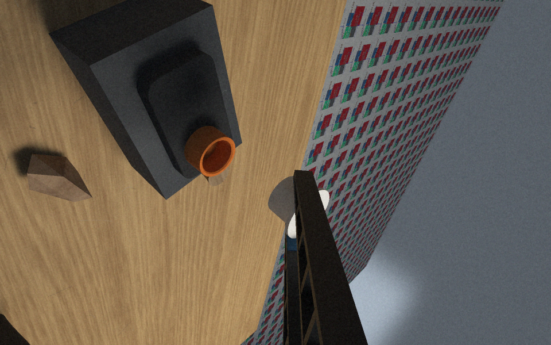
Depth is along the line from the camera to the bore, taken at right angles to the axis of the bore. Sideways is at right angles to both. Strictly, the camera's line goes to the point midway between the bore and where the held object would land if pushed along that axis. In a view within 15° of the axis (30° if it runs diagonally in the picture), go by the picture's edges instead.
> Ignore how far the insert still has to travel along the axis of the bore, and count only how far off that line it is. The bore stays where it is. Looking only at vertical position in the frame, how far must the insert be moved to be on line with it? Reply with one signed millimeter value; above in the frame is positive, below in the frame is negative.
-5.9 mm

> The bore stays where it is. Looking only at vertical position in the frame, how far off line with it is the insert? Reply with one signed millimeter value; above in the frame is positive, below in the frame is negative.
+5.9 mm

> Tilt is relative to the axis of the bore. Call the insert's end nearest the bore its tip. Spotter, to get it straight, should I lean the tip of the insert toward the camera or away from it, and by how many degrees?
Toward the camera, 3.2°
